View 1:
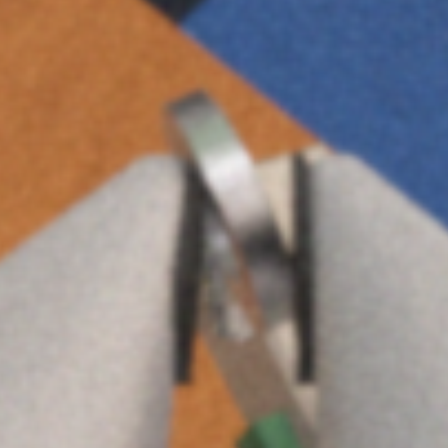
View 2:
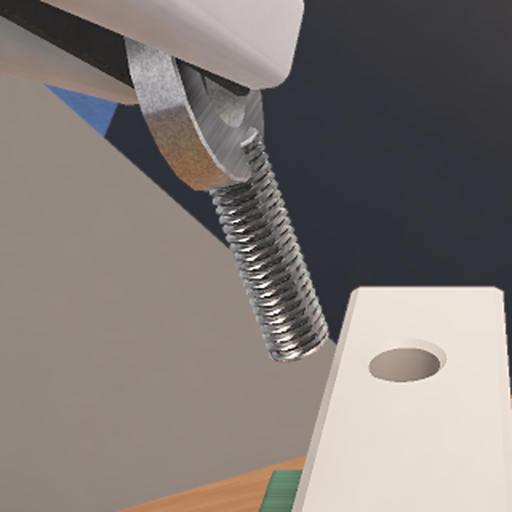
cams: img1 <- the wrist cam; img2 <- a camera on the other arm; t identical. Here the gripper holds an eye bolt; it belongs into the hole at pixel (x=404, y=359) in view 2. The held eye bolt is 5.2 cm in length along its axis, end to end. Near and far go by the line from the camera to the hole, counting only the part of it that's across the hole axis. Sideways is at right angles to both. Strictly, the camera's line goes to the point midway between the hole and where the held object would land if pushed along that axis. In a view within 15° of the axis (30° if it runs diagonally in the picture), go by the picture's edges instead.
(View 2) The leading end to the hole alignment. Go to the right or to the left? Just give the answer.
right
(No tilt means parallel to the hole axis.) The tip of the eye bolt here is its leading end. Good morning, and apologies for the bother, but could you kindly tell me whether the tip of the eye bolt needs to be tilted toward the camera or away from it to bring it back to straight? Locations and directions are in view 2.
Toward
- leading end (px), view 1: x=236, y=312
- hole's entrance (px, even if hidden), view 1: x=314, y=289
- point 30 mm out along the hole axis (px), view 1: x=371, y=173
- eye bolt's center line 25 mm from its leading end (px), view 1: x=232, y=251
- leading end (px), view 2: x=300, y=344
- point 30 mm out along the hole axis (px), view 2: x=402, y=134
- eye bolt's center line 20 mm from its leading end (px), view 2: x=250, y=205
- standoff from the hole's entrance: 2 mm
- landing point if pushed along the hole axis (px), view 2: x=300, y=361
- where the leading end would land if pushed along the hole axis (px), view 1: x=233, y=320
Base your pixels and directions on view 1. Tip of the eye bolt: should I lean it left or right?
Left.
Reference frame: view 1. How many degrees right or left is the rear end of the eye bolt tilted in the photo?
7° left.
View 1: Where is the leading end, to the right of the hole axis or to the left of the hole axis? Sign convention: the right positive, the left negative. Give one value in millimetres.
-9
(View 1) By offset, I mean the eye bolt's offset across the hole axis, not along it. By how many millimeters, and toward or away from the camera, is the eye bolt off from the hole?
10 mm toward the camera.
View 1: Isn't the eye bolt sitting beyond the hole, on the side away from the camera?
No
